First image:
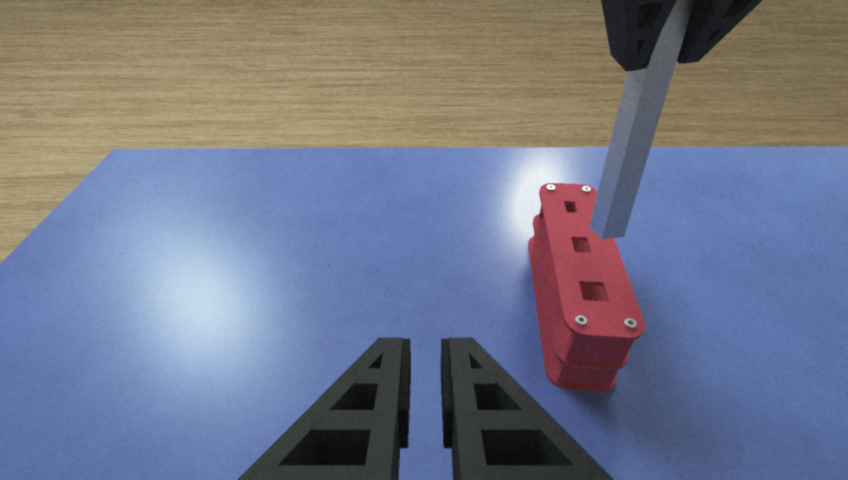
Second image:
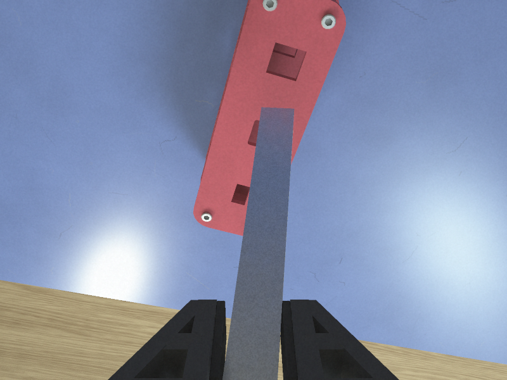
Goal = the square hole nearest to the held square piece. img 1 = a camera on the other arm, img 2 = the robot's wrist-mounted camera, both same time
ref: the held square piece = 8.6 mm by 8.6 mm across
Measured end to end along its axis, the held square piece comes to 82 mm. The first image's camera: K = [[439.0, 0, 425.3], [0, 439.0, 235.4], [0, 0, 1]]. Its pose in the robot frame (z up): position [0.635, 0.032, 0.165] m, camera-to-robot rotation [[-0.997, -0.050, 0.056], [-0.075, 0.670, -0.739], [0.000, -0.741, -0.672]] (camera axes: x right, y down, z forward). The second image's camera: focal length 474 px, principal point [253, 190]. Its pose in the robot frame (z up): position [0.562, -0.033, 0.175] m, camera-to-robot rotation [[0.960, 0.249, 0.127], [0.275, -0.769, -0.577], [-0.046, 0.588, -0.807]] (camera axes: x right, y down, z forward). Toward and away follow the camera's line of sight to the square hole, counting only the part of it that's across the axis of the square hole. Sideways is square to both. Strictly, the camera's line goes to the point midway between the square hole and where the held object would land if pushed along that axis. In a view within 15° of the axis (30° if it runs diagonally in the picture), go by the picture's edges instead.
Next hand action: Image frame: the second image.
Tilt the held square piece's tail end 3° right and 10° closer to the camera, pivoting on its leading end. Twist it 16° clockwise, as seen from its tail end. Shift the held square piece 2.5 mm right and 7.2 mm closer to the camera. Then push it straight in.
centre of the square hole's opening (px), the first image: [593, 291]
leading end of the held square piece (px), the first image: [606, 231]
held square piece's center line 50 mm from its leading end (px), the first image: [645, 88]
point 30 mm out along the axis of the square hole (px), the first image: [616, 232]
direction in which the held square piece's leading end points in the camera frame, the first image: [-0.02, 0.85, 0.53]
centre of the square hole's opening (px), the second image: [286, 62]
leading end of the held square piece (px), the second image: [277, 121]
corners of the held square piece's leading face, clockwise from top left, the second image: [261, 107], [294, 108], [292, 134], [261, 132]
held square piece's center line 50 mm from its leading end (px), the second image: [261, 278]
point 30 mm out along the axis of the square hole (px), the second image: [287, 107]
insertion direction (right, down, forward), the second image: [0.05, -0.59, 0.81]
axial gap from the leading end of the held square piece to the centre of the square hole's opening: 23.4 mm
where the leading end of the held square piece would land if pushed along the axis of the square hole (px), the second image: [277, 85]
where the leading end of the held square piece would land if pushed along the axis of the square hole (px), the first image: [589, 276]
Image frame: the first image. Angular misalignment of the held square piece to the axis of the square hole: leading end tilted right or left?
right
